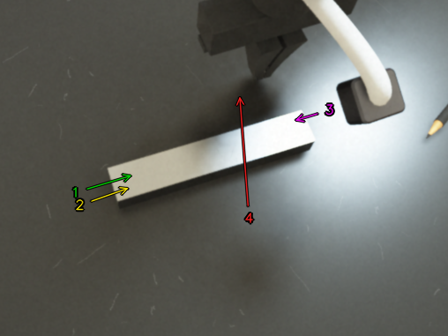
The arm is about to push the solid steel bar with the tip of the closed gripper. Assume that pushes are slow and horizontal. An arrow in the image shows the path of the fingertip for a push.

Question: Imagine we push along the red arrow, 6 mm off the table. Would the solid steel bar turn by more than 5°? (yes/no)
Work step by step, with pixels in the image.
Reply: The push goes from (248, 206) to (239, 97).
In the image, it goes mostly up.
The center of mass is at (212, 158).
The push's line passes right of the center of mass.
Pushing up, right of the center of mass, turns it counterclockwise.
Answer: yes
